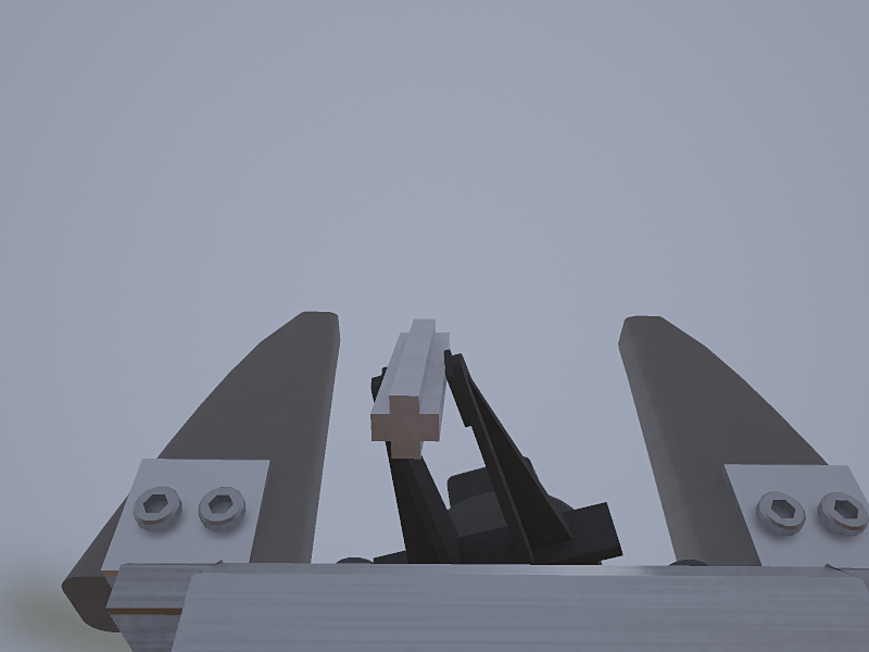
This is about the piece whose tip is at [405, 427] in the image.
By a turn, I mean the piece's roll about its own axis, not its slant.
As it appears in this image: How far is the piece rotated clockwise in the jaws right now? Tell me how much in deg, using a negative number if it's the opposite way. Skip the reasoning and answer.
+16

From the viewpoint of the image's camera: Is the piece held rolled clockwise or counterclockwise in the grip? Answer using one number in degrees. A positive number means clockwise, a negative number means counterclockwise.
+16

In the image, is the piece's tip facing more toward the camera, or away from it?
toward

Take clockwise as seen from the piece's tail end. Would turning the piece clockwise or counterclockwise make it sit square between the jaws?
clockwise
